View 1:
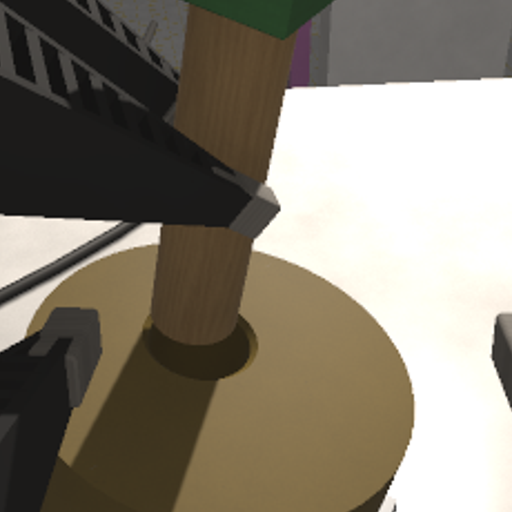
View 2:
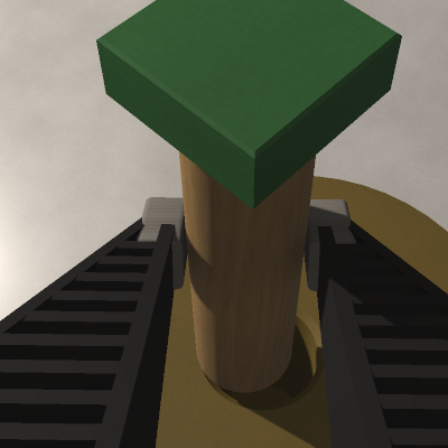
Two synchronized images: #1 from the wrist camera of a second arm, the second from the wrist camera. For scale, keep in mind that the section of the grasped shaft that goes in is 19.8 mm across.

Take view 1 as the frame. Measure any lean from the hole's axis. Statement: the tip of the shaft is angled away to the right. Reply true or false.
true
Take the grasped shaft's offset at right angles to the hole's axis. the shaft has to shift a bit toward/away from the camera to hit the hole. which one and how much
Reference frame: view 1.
toward, 3.1 mm
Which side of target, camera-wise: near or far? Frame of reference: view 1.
Far.
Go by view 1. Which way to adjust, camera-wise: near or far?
Near.
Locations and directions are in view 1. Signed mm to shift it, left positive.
-2.6 mm
